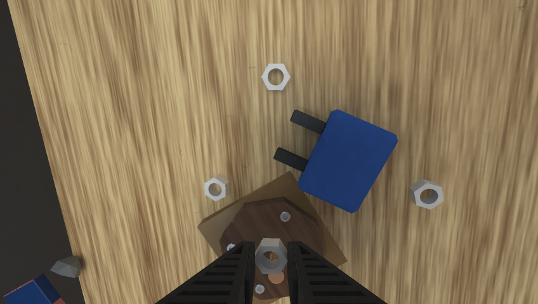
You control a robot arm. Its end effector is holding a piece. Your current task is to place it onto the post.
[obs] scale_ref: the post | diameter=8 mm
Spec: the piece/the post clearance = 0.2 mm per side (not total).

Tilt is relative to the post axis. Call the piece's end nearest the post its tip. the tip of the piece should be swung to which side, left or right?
left
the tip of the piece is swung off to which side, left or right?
right
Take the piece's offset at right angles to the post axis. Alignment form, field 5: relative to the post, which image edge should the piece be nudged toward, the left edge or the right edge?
Right edge
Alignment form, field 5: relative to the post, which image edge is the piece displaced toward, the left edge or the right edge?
Left edge
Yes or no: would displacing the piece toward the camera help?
No
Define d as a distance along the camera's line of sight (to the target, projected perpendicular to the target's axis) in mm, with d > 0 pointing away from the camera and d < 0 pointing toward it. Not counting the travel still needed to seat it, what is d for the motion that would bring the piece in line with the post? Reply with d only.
18.4
